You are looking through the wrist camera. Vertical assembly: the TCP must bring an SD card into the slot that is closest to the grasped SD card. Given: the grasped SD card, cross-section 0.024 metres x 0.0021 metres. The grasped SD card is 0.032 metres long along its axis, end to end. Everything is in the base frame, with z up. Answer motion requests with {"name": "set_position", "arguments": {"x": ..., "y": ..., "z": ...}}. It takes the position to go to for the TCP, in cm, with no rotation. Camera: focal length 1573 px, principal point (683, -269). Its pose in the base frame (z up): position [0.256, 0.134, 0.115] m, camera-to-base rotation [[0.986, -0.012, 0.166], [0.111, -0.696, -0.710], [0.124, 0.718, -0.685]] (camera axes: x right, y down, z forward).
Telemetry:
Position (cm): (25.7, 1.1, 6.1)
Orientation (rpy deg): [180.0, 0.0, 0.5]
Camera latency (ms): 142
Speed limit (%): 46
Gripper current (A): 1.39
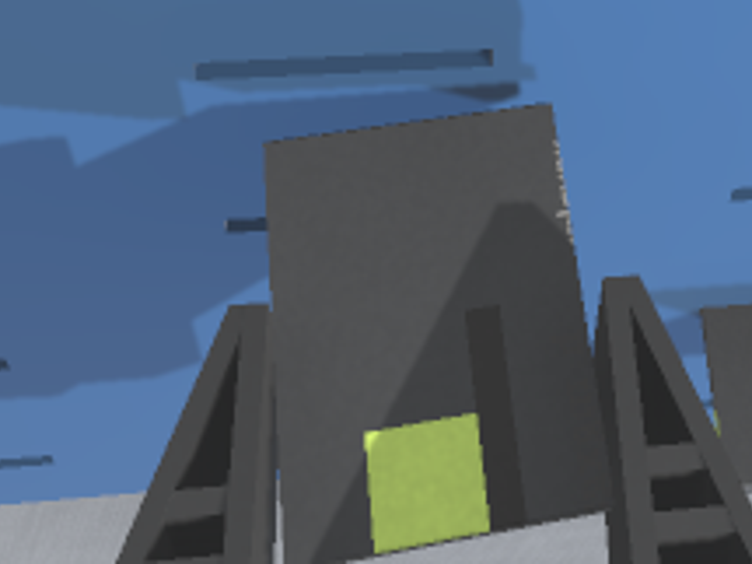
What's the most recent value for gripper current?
1.39 A
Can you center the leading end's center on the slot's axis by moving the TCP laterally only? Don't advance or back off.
{"name": "set_position", "arguments": {"x": 25.2, "y": 1.5, "z": 6.1}}
